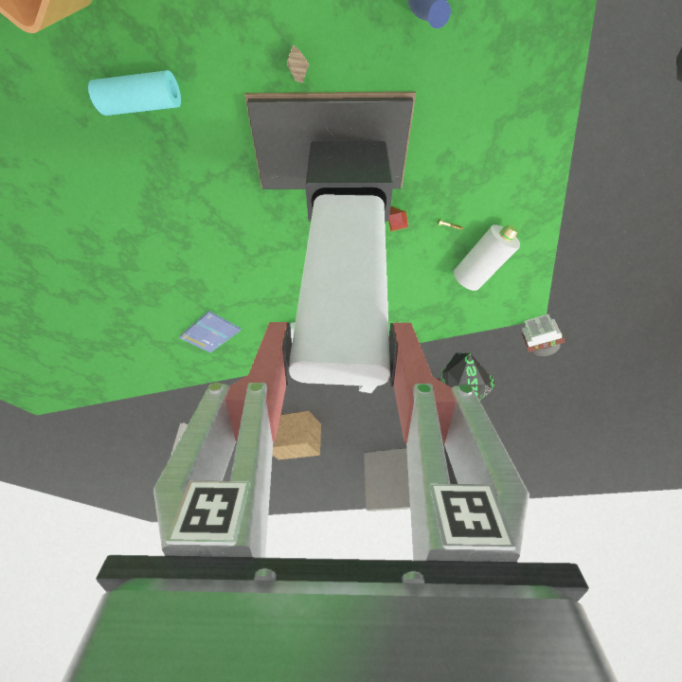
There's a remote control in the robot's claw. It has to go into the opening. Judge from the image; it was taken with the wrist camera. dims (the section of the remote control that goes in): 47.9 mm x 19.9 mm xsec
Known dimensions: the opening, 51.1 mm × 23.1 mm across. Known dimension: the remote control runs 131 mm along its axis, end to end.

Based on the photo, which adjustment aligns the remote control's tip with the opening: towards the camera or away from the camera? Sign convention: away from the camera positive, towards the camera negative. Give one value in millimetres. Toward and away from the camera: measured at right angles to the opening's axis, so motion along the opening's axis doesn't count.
-2.6
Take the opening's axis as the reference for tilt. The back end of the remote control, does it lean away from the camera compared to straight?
Yes
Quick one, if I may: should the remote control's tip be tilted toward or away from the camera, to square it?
Away
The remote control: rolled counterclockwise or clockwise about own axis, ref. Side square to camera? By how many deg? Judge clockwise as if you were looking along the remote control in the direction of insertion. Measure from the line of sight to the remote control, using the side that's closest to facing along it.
counterclockwise, 2 degrees
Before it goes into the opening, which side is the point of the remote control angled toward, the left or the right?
It's angled toward the right.
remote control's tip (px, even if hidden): (348, 207)
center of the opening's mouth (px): (348, 203)
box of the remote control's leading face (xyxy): [314, 194, 383, 220]
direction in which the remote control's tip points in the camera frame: [0.06, -0.81, 0.58]
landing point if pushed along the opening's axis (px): (348, 206)
